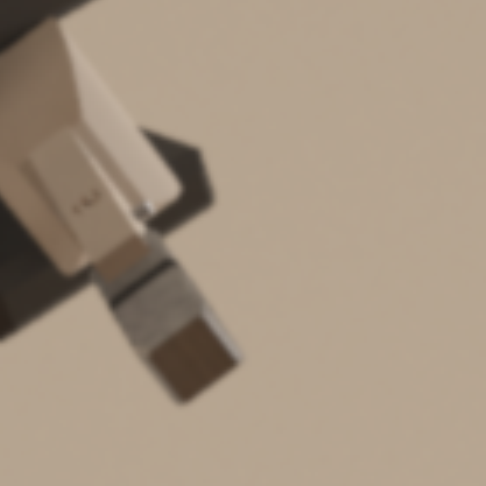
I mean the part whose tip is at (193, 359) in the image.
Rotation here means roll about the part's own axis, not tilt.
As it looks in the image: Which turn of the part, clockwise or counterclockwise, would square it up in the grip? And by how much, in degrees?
clockwise, 17 degrees
